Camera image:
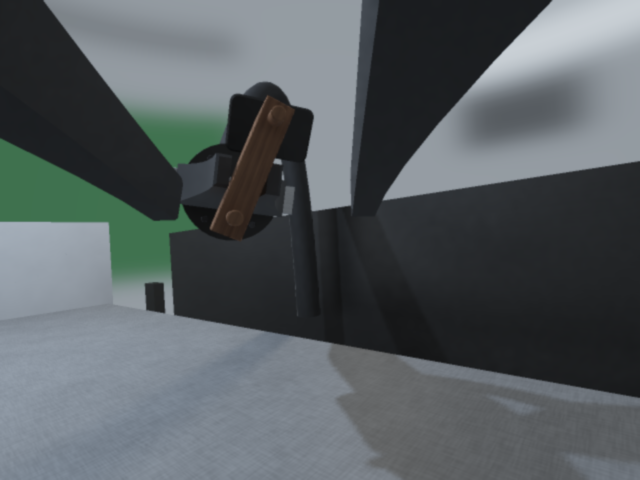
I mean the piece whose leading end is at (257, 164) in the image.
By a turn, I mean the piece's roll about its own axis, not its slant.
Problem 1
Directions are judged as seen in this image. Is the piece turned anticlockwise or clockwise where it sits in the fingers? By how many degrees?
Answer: Clockwise, 16 degrees
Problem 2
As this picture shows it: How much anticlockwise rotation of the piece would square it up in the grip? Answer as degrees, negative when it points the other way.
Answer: 16
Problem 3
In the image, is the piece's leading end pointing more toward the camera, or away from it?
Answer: Toward
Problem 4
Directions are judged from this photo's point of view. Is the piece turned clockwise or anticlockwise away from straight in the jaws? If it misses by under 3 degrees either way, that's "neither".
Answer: Clockwise
